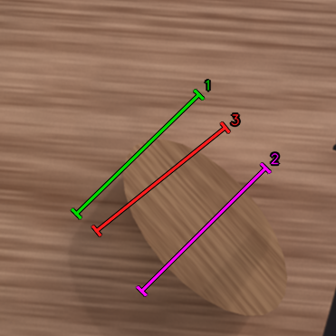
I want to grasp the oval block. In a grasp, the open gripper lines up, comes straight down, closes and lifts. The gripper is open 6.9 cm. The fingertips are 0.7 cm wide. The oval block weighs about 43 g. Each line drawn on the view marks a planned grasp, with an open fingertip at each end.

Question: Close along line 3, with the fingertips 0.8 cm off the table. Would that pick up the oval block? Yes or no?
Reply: Yes
